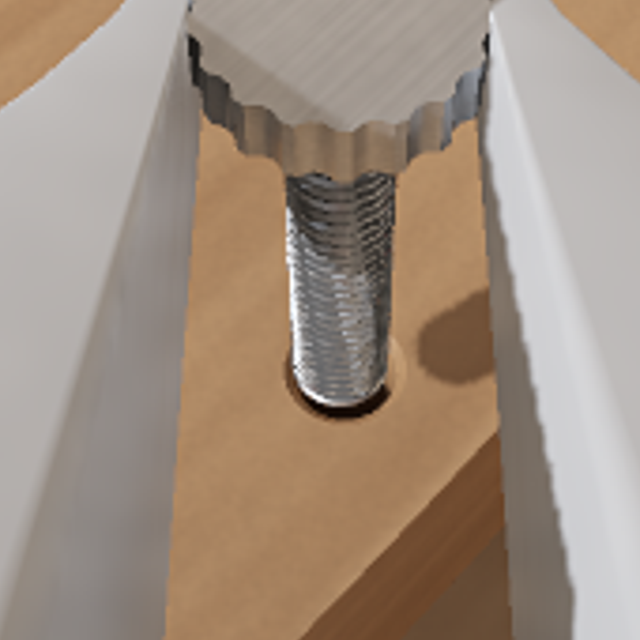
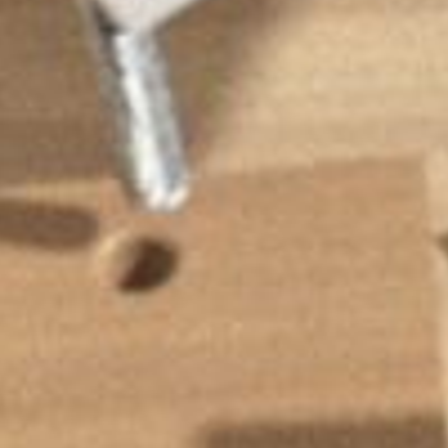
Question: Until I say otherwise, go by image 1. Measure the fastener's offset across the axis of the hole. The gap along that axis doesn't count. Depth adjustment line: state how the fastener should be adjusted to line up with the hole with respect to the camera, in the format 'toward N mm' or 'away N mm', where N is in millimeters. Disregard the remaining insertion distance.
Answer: away 3 mm
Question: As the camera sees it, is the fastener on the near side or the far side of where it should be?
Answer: the near side
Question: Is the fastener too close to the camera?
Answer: Yes.
